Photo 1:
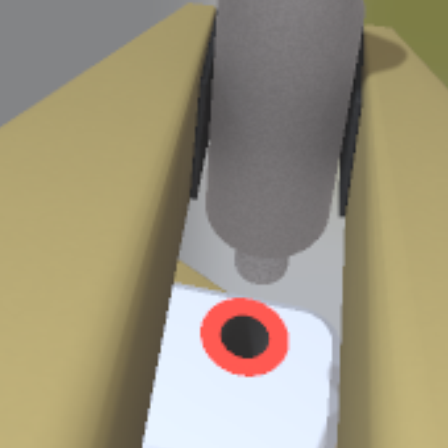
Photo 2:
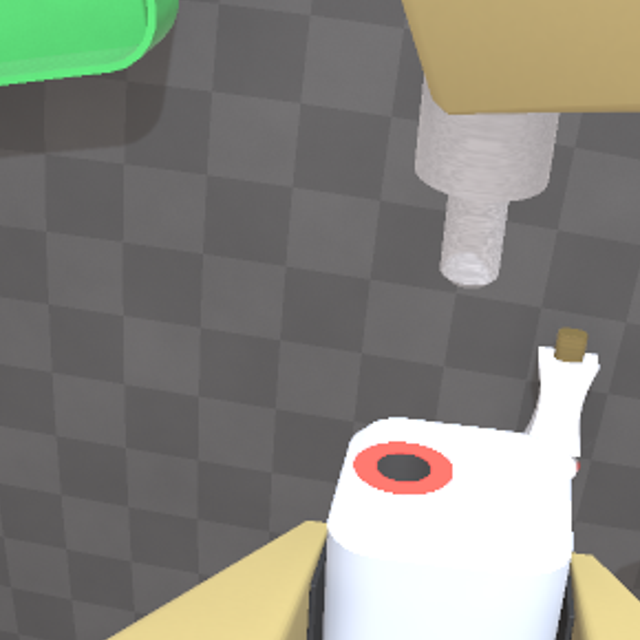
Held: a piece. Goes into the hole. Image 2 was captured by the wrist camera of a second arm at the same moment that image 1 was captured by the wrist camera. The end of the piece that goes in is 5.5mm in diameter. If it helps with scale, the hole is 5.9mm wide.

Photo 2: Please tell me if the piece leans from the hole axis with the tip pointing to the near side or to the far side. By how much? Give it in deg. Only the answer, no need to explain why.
far side, 7°
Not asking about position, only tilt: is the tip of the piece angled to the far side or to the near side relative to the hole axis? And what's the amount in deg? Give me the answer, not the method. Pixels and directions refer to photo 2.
far side, 7°
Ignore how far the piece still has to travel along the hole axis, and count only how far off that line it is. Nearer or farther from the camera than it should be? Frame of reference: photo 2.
nearer
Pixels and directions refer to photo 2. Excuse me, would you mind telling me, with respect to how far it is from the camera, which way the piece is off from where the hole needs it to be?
Too near the camera
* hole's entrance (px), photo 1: (244, 336)
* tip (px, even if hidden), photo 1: (260, 266)
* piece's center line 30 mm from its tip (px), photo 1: (282, 81)
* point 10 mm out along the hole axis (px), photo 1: (260, 295)
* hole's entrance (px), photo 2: (403, 467)
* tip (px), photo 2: (468, 278)
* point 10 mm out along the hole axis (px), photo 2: (411, 383)
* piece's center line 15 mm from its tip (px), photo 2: (487, 131)
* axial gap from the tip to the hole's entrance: 22.9 mm
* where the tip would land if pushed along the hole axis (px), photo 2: (443, 483)
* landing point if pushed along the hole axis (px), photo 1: (223, 365)
